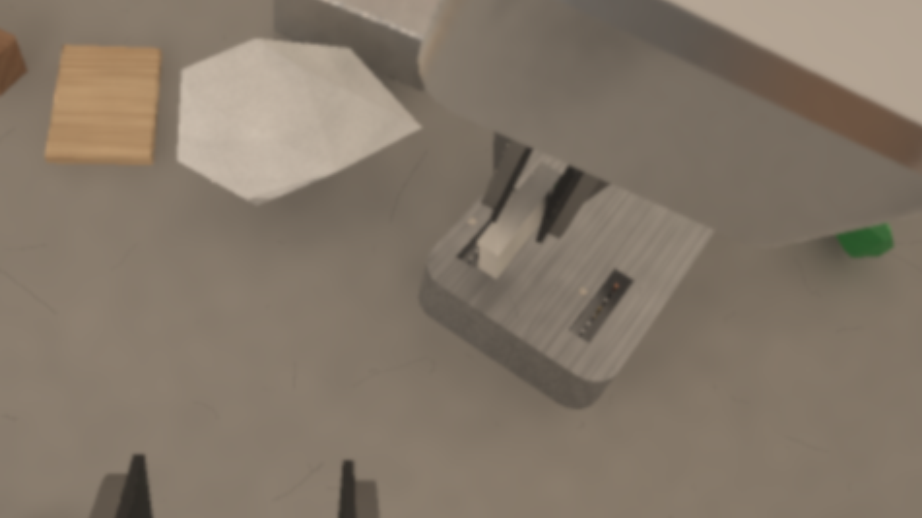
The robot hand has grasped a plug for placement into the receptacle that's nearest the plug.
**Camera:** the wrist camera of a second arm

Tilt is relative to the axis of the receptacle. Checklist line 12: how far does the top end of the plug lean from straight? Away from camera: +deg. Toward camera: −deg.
-16°
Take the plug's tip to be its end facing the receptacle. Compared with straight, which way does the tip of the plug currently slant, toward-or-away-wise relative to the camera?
Away from the camera
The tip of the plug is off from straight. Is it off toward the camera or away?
away
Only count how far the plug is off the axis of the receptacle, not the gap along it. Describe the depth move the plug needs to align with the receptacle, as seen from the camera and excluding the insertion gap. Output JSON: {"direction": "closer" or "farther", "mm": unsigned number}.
{"direction": "farther", "mm": 3}
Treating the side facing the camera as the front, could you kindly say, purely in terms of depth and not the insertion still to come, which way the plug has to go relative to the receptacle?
Toward the back
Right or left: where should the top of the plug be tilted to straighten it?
right
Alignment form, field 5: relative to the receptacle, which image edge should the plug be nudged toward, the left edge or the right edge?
Left edge
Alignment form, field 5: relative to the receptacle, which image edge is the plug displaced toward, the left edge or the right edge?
Right edge
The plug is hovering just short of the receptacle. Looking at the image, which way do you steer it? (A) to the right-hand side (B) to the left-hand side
B
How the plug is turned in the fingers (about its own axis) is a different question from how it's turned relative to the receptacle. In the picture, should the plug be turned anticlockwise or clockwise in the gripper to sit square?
anticlockwise
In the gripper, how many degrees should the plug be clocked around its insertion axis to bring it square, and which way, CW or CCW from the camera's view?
14° CCW
